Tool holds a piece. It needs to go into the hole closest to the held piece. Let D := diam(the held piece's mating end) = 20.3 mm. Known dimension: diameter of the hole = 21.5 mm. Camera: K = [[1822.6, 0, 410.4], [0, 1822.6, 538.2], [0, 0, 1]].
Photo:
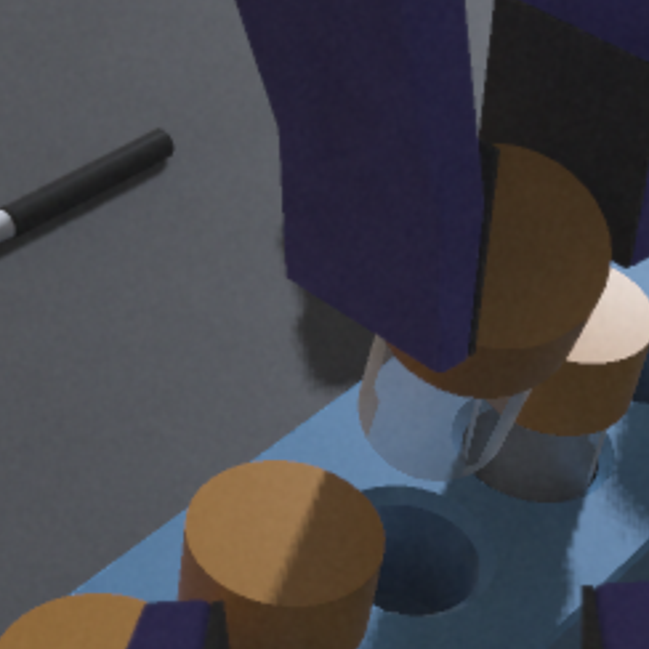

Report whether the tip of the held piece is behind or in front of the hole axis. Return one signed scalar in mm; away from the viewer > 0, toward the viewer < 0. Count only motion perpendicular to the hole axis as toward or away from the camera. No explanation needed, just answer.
-0.4

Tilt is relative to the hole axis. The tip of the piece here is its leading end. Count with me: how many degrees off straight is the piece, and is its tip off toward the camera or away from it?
26 degrees, away from the camera.

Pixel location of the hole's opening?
[408, 549]

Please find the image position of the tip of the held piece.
[433, 411]

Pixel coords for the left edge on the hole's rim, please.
[335, 532]

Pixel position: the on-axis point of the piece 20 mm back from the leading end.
[457, 350]

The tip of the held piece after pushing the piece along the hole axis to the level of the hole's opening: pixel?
[401, 549]

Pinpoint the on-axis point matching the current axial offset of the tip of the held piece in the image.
[440, 410]

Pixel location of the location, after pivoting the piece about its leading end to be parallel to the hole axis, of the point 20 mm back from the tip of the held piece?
[460, 292]
